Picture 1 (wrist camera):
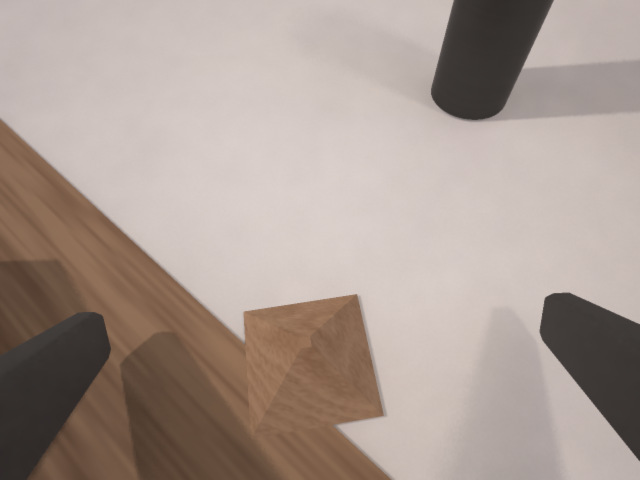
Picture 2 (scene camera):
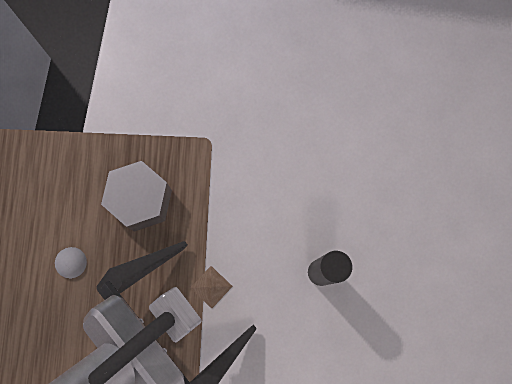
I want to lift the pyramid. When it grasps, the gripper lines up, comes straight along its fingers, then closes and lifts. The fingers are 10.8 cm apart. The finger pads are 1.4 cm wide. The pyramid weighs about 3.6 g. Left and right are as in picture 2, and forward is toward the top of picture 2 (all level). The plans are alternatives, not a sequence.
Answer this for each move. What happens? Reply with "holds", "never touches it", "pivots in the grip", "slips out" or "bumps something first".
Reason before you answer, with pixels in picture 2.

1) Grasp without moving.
Open fingertips: (185, 247) and (250, 326)
Their height above the table: 1.0 cm
Way in: clear.
The fingers overlap it by 1.0 cm from their tips.
They meet a corner or a slope.
That's too steep for friction to hold.
Answer: slips out

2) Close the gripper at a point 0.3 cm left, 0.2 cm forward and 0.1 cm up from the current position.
Open fingertips: (182, 245) and (247, 324)
Their height above the table: 1.1 cm
Way in: clear.
The fingers overlap it by 0.9 cm from their tips.
They meet a corner or a slope.
That's too steep for friction to hold.
Answer: slips out
